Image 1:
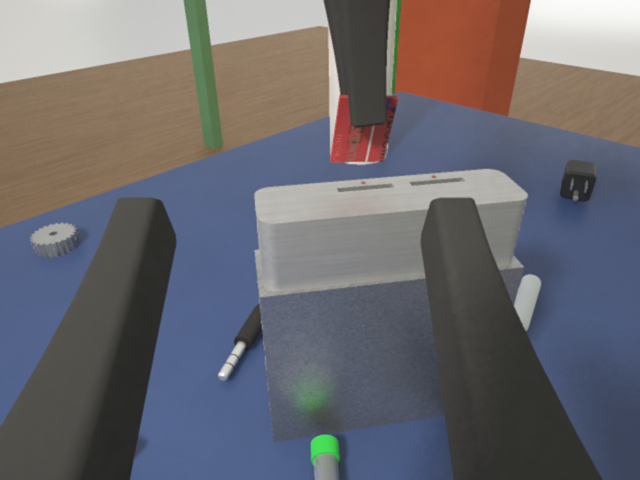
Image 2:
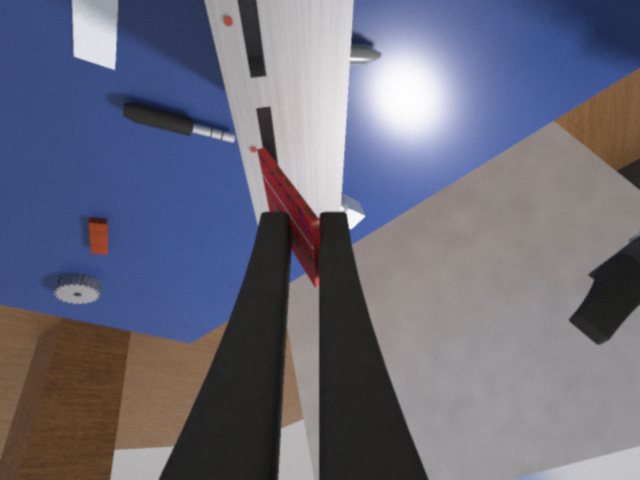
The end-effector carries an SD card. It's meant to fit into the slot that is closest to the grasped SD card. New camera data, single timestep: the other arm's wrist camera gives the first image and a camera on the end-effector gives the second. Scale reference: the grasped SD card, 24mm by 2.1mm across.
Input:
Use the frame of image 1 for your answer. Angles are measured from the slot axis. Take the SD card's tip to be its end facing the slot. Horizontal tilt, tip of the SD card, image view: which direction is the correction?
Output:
Right

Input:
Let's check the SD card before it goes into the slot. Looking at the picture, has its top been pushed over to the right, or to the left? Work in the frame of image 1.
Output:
Right

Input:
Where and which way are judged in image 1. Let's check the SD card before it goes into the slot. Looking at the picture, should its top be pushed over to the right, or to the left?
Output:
Left

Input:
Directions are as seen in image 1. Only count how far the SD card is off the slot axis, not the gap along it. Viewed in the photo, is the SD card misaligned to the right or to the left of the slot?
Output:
Left

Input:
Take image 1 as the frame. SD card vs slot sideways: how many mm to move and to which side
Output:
4.5 mm, right

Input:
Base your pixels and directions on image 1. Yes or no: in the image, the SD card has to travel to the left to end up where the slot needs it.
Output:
No

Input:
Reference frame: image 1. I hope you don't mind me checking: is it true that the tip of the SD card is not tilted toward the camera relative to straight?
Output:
Yes

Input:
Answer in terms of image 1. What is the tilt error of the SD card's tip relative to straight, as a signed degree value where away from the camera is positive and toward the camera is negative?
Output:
+13°

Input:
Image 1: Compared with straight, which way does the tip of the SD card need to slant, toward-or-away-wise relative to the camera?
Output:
Toward the camera

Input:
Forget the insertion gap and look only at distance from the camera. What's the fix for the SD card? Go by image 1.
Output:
Move it toward the camera.

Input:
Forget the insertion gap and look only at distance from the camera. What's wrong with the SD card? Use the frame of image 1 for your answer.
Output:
Too far from the camera.
